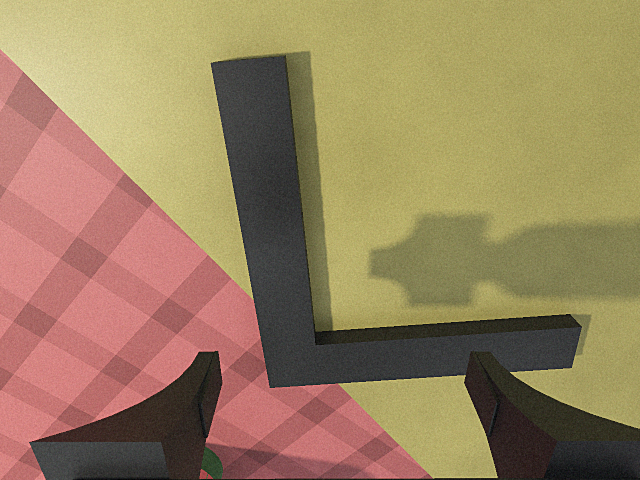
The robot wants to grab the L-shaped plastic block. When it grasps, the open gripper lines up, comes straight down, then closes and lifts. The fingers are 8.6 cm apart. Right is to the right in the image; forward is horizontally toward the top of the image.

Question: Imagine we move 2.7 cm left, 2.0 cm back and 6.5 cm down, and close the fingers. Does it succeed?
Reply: Yes

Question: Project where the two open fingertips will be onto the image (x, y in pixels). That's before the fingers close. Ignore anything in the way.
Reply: (198, 305) and (366, 305)
